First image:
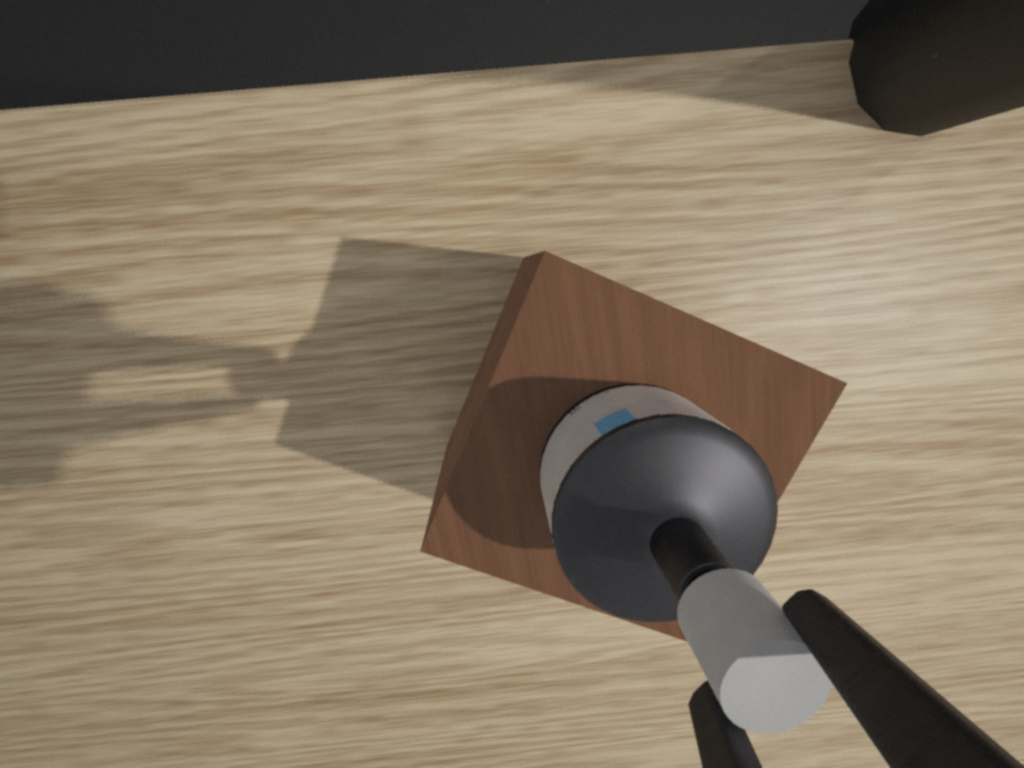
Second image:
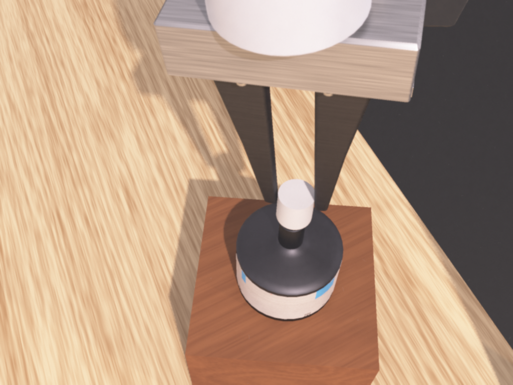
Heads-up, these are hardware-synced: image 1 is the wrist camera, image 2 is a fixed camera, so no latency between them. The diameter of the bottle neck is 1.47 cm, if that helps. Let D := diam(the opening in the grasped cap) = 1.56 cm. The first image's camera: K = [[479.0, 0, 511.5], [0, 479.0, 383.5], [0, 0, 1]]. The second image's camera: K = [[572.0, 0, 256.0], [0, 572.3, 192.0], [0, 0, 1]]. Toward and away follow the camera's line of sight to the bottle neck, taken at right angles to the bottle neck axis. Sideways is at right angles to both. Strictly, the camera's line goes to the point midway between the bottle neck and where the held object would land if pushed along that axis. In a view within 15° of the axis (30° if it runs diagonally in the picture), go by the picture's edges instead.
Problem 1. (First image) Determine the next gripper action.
It's lined up and straight, so push it straight on.
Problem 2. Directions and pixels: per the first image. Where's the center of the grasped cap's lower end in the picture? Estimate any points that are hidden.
(722, 608)
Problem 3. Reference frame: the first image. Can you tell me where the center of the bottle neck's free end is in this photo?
(710, 592)
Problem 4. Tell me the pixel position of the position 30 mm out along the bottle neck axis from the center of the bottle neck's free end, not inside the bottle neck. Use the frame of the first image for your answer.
(793, 715)
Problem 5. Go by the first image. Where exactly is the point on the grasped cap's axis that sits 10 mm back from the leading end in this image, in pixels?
(746, 644)
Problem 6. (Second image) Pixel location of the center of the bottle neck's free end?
(293, 220)
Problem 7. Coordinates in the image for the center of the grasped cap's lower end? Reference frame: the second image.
(294, 214)
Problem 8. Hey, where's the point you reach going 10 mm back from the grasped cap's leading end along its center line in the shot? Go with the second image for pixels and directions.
(295, 204)
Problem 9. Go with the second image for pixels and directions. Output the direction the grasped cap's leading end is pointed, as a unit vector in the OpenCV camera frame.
[-0.02, 0.58, 0.82]
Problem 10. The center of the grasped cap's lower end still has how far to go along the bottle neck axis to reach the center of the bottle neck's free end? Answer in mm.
5 mm
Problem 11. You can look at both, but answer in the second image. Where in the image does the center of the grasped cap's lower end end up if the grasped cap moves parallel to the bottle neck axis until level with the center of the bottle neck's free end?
(293, 220)
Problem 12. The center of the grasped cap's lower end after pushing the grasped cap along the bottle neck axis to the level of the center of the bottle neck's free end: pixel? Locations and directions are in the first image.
(710, 591)
